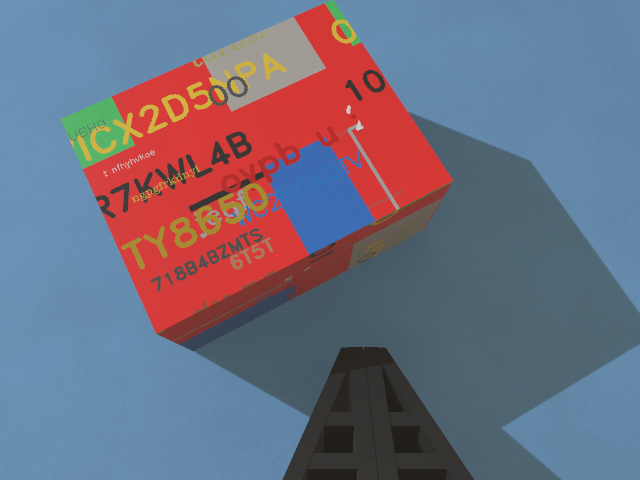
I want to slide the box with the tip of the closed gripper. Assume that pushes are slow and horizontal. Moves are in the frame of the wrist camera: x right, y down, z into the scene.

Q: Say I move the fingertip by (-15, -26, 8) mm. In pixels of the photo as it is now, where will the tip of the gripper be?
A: (295, 251)

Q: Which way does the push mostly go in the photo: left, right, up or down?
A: up

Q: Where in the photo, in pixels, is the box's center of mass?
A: (261, 180)

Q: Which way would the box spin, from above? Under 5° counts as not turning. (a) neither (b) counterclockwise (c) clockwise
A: a
